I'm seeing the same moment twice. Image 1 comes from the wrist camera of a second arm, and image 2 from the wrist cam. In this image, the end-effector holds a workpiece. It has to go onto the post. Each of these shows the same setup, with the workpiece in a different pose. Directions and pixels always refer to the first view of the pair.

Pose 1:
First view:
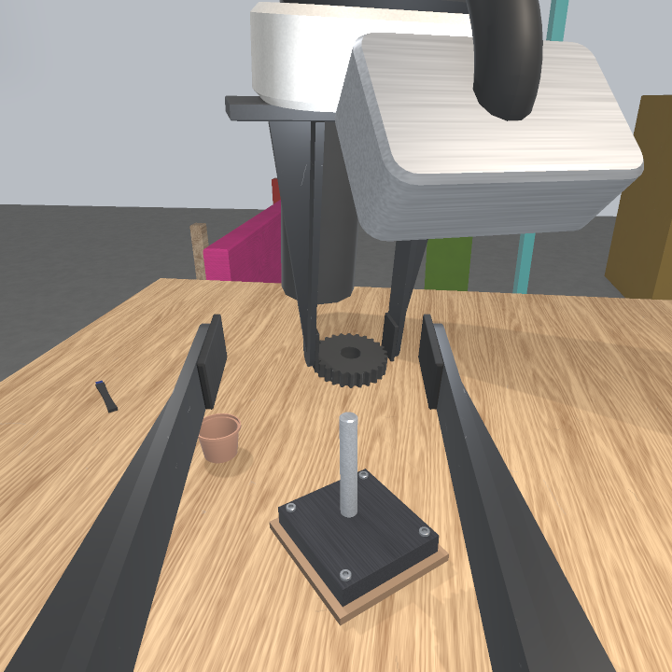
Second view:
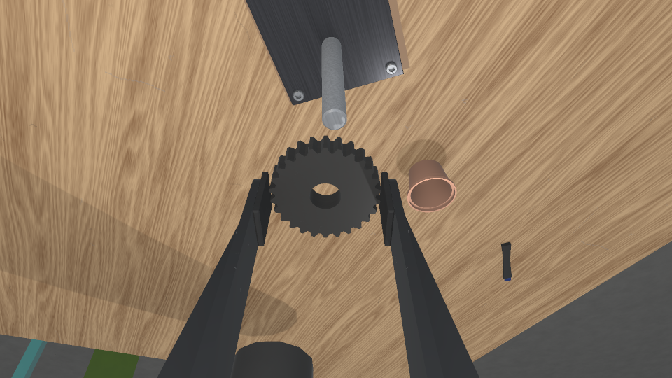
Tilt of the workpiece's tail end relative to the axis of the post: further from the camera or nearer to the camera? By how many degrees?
nearer, 7 deg

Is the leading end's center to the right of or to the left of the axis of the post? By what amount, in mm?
right, 1 mm

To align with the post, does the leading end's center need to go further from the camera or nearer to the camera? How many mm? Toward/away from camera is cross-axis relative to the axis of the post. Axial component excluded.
nearer, 11 mm

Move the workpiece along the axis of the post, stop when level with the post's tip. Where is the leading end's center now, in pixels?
[349, 405]

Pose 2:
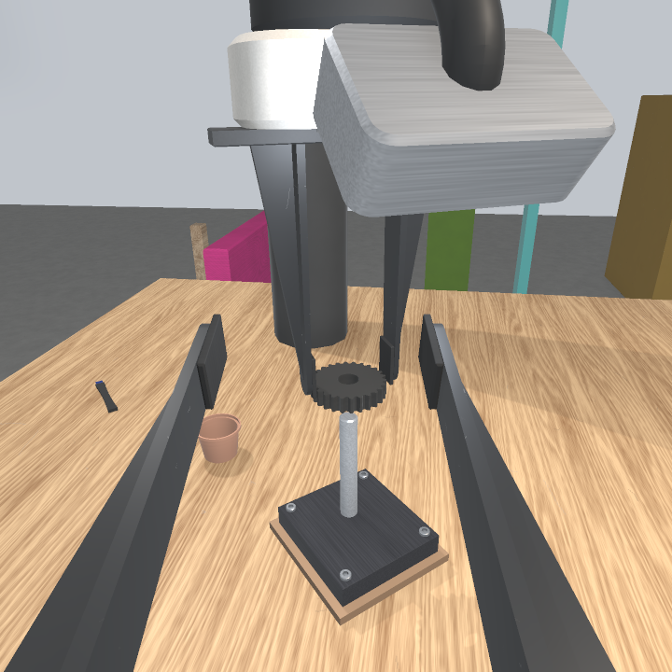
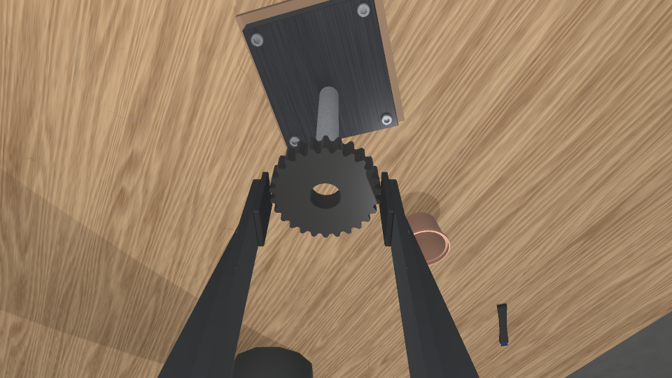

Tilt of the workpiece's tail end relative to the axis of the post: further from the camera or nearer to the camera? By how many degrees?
0 deg

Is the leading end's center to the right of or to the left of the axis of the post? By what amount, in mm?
0 mm

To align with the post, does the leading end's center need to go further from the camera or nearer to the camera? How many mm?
0 mm

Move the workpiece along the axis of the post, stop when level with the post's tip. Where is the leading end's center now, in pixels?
[348, 416]

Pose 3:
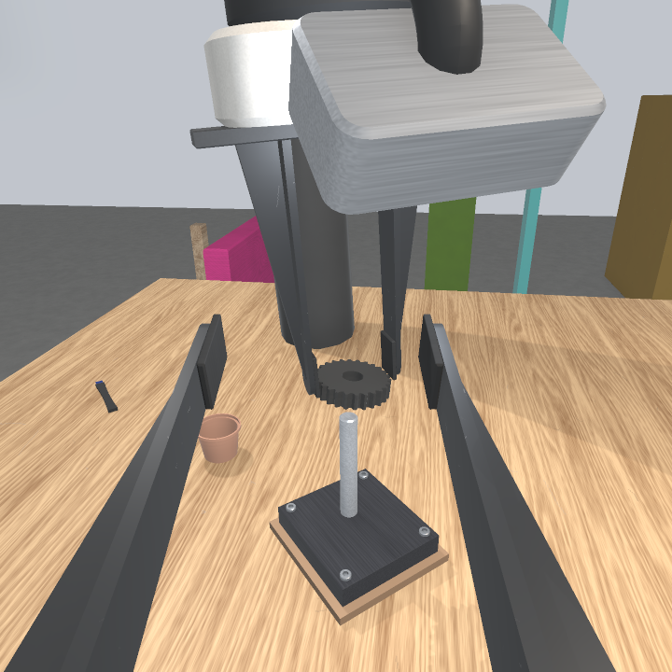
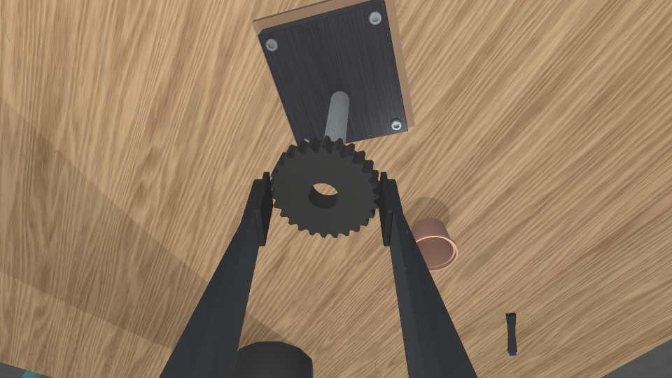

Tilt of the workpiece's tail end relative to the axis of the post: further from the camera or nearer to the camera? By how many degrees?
further, 1 deg

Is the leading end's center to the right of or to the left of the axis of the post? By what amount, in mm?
right, 1 mm

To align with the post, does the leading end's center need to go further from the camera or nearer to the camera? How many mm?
further, 3 mm

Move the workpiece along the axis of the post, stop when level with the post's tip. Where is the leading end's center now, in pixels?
[351, 419]

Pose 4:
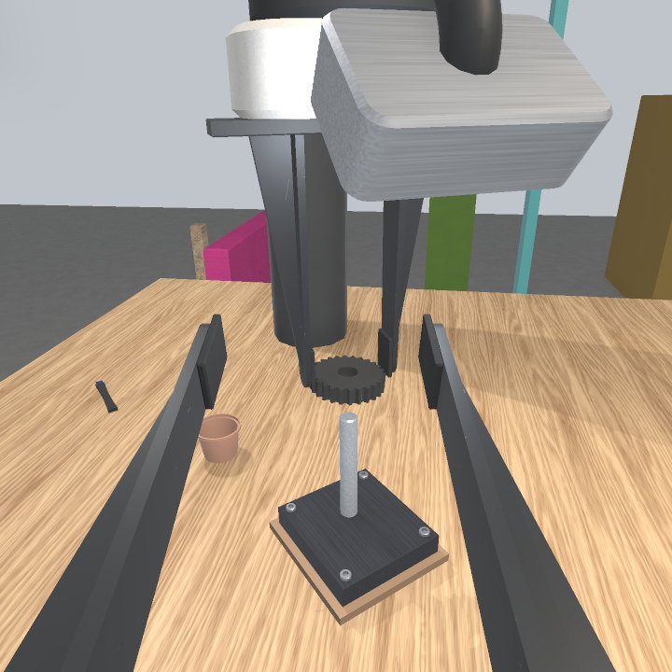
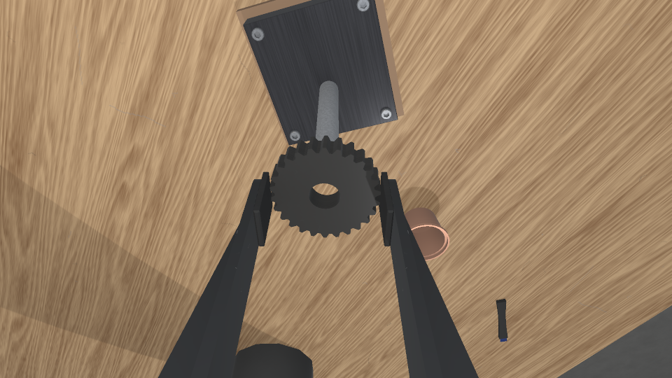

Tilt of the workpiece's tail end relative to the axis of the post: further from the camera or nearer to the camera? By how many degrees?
further, 1 deg

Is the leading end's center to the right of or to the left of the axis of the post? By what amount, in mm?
left, 1 mm

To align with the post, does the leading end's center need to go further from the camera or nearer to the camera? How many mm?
nearer, 2 mm

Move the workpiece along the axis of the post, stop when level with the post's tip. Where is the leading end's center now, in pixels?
[347, 414]

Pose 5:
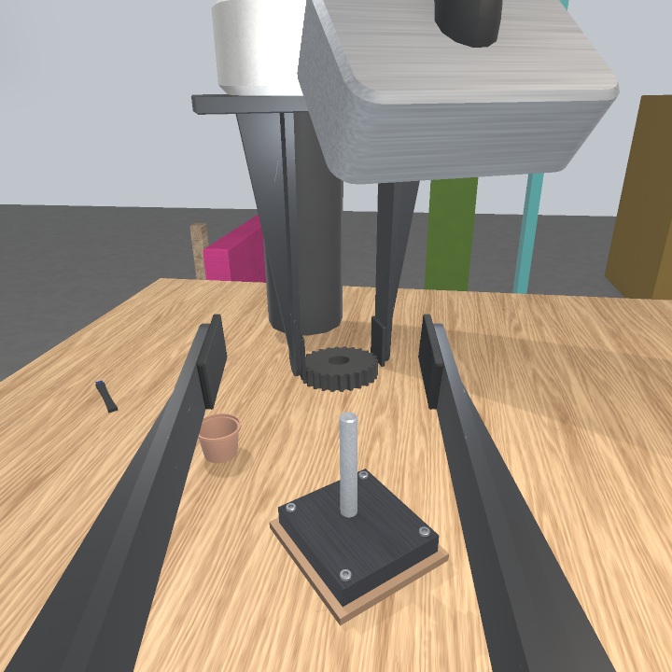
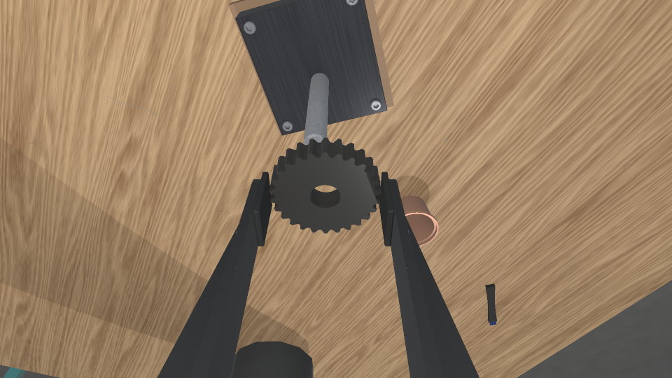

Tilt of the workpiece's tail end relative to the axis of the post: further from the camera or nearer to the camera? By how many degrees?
further, 5 deg

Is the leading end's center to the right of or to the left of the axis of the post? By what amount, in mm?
left, 4 mm

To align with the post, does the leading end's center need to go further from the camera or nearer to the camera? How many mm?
further, 2 mm

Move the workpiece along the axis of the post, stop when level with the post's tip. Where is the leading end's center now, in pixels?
[339, 418]
